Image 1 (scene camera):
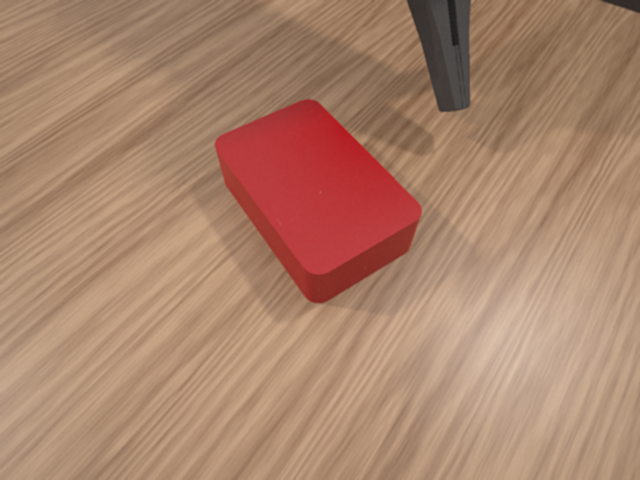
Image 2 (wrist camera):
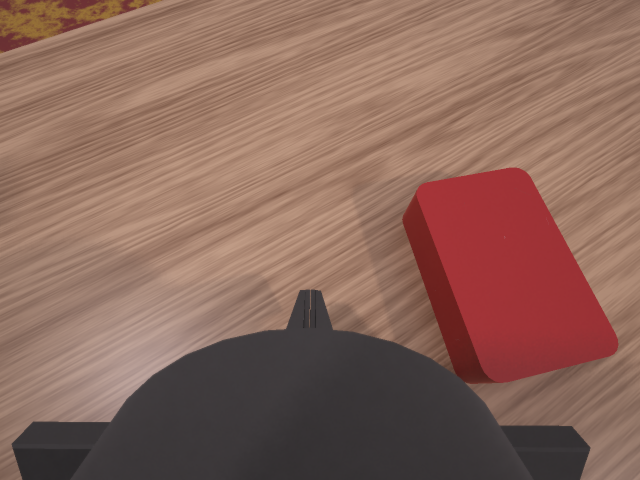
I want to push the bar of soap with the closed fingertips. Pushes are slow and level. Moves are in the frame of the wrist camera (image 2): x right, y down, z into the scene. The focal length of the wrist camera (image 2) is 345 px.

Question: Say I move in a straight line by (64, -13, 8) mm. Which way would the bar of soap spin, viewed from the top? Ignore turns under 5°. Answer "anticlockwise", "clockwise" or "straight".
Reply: straight

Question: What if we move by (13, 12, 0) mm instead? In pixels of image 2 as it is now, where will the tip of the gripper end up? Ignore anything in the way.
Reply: (343, 336)

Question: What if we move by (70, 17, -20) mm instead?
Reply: (518, 368)
